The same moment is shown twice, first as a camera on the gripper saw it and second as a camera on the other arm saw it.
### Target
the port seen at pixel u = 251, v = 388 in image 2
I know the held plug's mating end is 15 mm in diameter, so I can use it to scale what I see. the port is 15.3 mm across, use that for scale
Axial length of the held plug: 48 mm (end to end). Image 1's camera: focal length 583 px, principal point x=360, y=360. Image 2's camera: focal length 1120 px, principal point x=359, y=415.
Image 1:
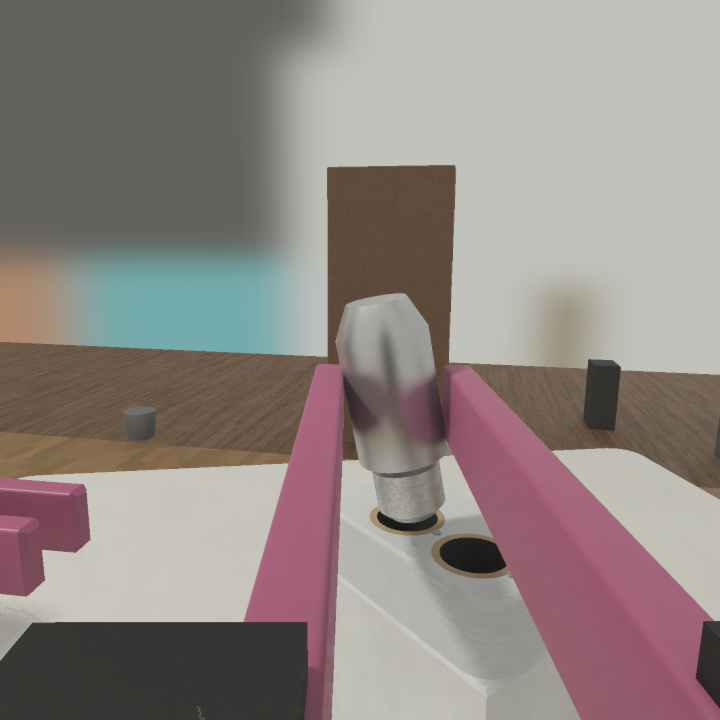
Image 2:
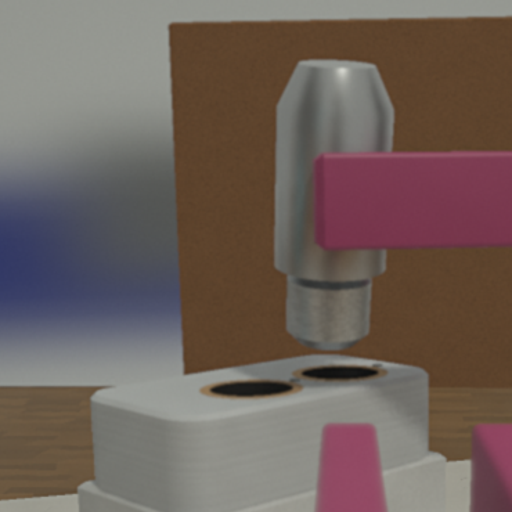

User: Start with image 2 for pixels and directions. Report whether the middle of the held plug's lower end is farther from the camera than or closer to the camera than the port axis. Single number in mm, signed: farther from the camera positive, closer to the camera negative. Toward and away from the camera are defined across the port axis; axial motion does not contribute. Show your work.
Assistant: Image 2: tip at x=327, y=340, port at x=251, y=388
Image 1: tip at x=413, y=510, port at x=407, y=517
Let g be the gap along the axis, d the offset away from image 2's camera, and s the offset to the right in image 2
s ≈ 13.9 mm
In image 2 it looks 8.4 mm out along the axis: 0.98 g + 0.19 d - 0.01 s = 8.4
In image 1 it looks 1.3 mm across the axis (right is positive): 1.0 d + 0.02 s = 1.3
Solving: g = 8.5 mm, d = 1.0 mm
Final answer: 1.0

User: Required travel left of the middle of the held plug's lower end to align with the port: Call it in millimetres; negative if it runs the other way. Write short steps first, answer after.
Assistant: Tip at x=327, y=340, port at x=251, y=388
Gap along the axis ≈ 8.5 mm
Pushed straight in, it lands at x=327, y=386
Its miss has a component of 76.4 px right
Scale that way ≈ 5.48 px/mm
Offset = 76.4 / 5.48 = 13.9 mm
Final answer: 13.9

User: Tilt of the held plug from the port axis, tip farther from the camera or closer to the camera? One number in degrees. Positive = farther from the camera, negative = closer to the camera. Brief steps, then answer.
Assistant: If it were straight, the held plug would be seen about 82° from end-on
It's seen about 71° from end-on
Its rear end leans 82 - 71 = 11° closer to the camera, so its tip points farther from the camera
Final answer: 11

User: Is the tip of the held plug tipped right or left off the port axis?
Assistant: left

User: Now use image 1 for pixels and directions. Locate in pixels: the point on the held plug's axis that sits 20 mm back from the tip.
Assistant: x=398, y=427

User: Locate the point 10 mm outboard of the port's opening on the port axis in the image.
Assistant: x=408, y=479

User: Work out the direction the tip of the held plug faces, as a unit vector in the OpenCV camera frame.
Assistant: [0.18, 0.96, 0.22]

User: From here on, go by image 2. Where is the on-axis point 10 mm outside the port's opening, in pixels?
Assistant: x=249, y=334

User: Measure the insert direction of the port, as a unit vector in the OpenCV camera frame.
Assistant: [0.01, 0.98, 0.21]

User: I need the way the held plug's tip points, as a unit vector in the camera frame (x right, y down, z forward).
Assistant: [-0.05, 0.92, 0.39]

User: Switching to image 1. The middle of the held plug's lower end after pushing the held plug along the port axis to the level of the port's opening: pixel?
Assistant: x=412, y=545

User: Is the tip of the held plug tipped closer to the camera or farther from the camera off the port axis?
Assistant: farther

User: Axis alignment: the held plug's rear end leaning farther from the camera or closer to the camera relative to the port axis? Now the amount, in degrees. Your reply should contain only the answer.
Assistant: 3° closer

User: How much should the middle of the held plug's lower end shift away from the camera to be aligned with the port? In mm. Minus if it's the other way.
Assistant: 13.9
